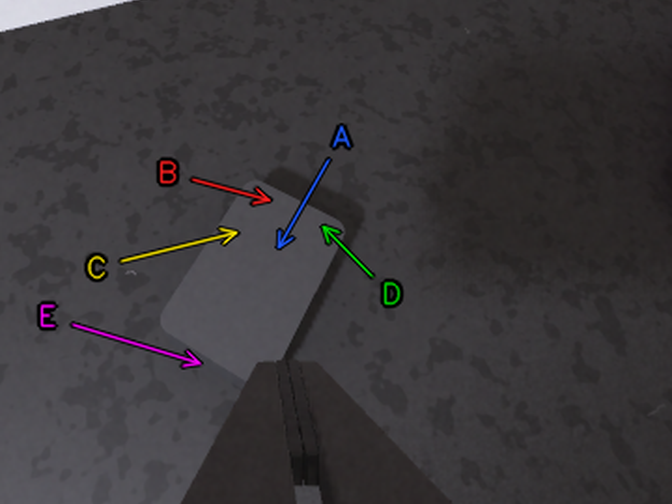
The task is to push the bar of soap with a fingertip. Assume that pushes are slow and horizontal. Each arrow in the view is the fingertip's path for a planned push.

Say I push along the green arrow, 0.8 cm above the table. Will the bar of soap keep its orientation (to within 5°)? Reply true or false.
false
